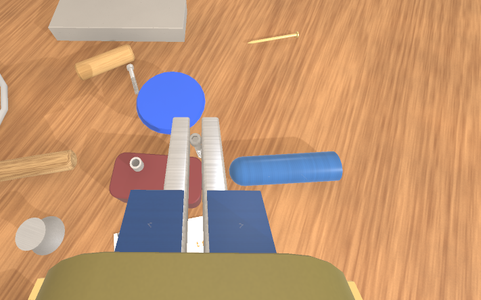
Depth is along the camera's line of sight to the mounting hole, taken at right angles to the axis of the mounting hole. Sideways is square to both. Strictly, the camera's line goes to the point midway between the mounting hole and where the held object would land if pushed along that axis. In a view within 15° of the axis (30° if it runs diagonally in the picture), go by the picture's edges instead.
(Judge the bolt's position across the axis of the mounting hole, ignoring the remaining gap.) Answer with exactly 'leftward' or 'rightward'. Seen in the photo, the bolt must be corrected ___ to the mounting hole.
leftward
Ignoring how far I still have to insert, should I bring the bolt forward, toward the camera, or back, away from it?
I should bring it back.
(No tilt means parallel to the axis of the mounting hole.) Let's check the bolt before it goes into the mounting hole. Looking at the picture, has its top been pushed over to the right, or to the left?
Left
